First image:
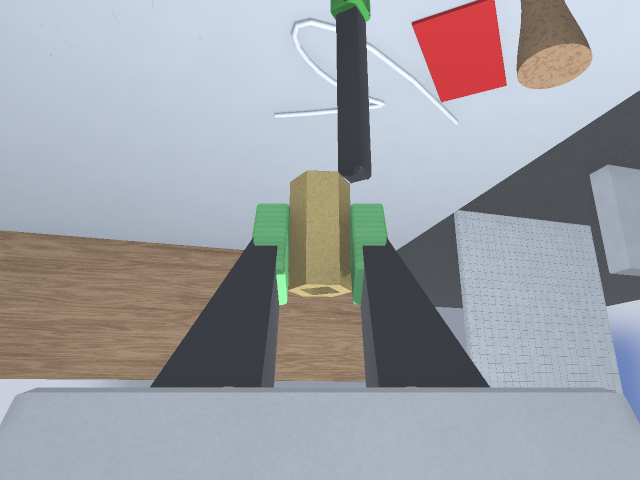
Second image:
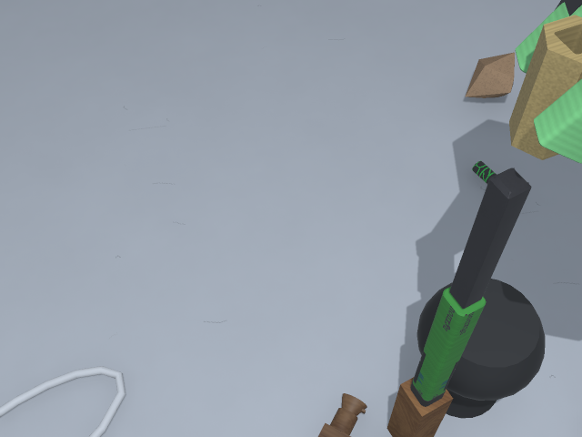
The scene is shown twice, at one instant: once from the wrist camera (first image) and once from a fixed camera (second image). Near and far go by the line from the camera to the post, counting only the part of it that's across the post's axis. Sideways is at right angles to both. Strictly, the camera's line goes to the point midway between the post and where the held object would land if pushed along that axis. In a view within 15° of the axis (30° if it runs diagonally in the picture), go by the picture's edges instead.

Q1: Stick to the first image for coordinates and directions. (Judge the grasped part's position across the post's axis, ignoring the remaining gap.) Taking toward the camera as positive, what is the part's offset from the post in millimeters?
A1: 9 mm
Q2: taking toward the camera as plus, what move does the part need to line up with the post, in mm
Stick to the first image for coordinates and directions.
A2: -9 mm
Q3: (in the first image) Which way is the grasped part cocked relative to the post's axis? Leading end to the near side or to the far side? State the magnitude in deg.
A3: 0.0°
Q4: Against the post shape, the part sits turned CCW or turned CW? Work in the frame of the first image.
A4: CW
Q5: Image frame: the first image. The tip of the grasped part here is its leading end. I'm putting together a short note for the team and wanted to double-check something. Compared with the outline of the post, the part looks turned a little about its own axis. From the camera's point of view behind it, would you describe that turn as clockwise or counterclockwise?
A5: Clockwise
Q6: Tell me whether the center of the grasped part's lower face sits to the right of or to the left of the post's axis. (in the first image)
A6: left
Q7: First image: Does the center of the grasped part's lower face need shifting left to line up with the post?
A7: no
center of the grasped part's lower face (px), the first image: (320, 182)
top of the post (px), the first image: (355, 177)
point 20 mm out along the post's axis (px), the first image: (356, 229)
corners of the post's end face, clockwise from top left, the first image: (340, 176), (360, 171), (369, 179), (350, 184)
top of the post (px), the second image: (511, 179)
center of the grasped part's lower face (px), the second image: (538, 136)
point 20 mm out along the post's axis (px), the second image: (529, 135)
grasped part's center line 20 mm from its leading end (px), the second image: (558, 88)
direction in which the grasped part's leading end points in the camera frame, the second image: [0.02, 0.58, 0.81]
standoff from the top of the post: 6 mm
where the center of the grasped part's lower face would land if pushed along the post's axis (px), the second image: (533, 149)
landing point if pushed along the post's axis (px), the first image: (320, 166)
